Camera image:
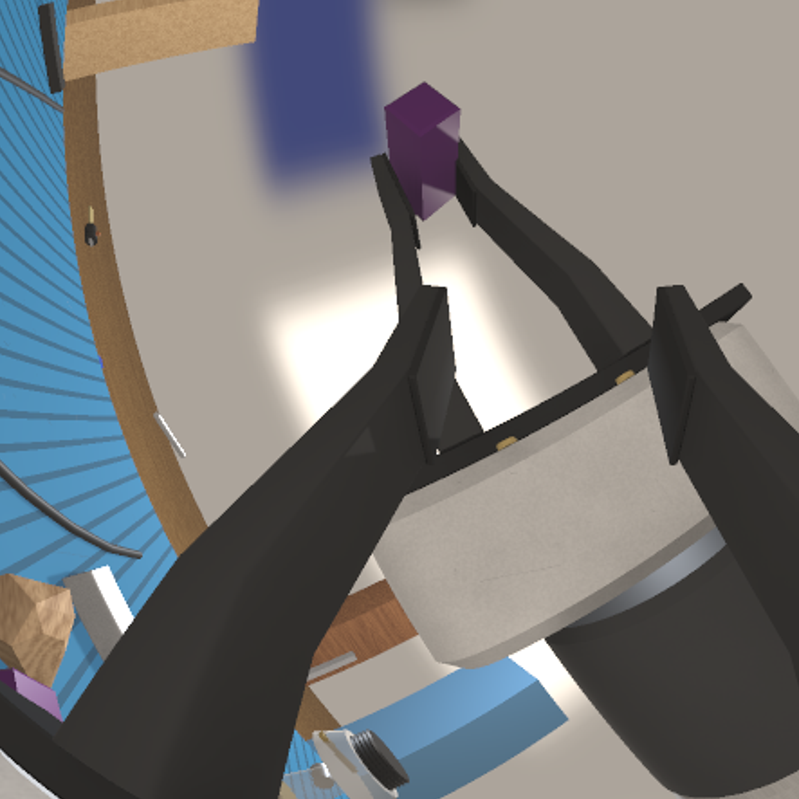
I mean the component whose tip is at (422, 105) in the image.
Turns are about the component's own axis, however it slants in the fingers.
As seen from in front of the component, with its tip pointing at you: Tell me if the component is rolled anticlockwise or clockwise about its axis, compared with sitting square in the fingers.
anticlockwise

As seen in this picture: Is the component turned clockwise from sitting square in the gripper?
no

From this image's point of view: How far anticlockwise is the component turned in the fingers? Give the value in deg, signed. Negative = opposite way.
20

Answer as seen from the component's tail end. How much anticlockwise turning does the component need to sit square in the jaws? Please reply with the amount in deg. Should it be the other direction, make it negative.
20
